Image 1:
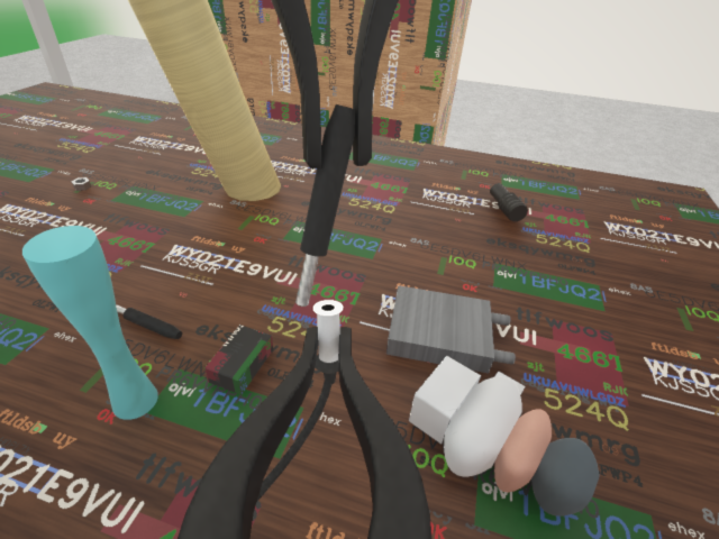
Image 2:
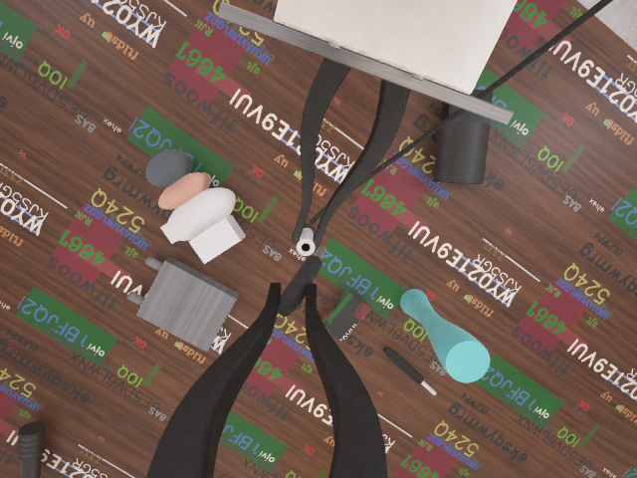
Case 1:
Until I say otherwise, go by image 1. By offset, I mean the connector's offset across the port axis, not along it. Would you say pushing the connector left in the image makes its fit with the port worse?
Yes
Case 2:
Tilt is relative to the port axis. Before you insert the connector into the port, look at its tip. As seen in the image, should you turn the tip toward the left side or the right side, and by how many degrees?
The right side, 14.0 degrees
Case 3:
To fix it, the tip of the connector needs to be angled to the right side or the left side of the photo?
It needs to be angled to the right side.
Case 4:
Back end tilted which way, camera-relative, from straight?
Away from the camera.
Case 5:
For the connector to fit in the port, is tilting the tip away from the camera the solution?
Yes
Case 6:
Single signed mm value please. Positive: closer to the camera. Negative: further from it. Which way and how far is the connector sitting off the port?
2.6
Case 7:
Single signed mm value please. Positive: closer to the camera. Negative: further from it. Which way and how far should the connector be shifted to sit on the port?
-2.6
